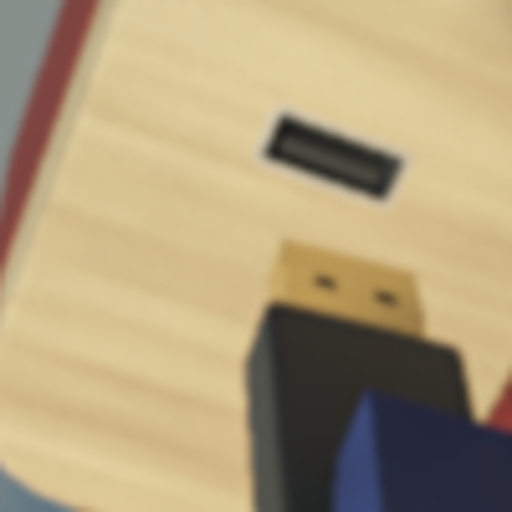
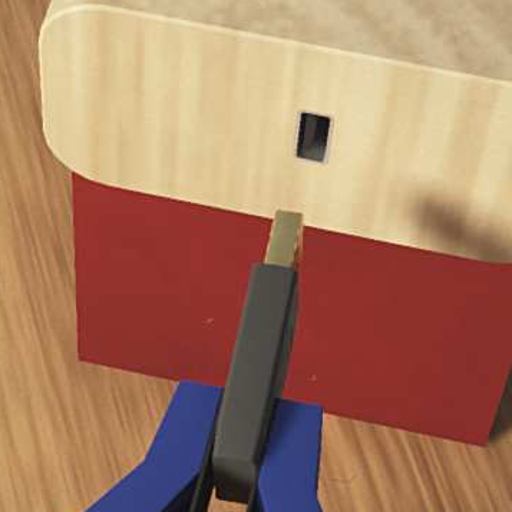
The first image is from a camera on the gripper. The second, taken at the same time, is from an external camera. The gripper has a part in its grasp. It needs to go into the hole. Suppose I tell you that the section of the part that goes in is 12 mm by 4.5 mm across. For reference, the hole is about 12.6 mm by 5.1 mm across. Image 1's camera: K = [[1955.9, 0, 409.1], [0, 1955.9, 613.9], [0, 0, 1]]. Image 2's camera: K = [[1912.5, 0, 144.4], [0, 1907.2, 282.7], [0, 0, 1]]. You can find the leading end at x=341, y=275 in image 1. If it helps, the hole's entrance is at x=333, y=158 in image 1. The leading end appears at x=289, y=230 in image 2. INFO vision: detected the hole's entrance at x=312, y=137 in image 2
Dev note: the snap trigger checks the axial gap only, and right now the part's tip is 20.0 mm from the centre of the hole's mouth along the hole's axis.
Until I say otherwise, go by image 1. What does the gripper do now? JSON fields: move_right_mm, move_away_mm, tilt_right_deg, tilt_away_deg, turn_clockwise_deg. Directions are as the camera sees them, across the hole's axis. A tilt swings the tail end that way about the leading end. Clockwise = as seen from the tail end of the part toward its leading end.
{"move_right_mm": -0.2, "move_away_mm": -0.1, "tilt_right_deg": -3, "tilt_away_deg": 0, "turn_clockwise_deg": 4}
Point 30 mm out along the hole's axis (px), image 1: x=341, y=340
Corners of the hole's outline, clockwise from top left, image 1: x=280, y=110, x=407, y=158, x=385, y=203, x=259, y=157
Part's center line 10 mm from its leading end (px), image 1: x=351, y=342
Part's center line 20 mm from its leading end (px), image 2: x=267, y=332
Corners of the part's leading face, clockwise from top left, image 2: x=276, y=208, x=303, y=212, x=303, y=252, x=276, y=248
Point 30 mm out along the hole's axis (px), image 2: x=277, y=277
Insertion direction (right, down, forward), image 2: [0.24, -0.80, 0.54]
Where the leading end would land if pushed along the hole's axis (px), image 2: x=312, y=138
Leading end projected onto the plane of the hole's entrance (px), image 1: x=336, y=159
